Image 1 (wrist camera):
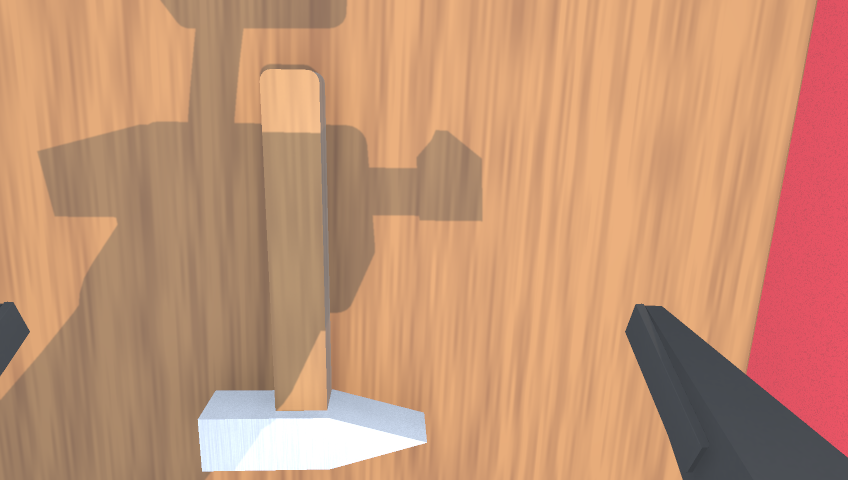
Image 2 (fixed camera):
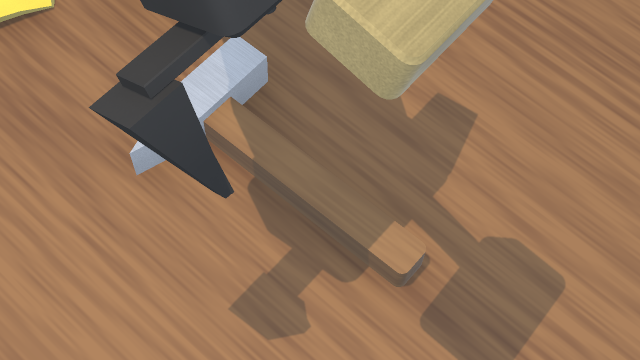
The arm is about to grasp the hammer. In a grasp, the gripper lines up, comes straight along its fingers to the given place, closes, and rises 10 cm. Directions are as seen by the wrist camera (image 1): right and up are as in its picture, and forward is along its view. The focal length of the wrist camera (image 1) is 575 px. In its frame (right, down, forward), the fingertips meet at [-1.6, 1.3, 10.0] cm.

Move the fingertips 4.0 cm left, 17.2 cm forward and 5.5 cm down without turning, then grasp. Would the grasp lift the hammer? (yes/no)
yes

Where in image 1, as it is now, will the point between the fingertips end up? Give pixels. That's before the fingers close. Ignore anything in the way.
[305, 383]

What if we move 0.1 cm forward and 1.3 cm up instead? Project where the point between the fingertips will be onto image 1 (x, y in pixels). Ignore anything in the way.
[336, 244]

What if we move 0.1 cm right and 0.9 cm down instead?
[337, 365]

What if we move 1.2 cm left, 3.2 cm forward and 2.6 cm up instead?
[302, 185]

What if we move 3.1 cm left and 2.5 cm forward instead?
[210, 300]

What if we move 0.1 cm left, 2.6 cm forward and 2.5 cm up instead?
[349, 185]

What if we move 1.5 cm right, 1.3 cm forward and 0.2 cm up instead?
[419, 296]

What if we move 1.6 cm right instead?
[428, 318]
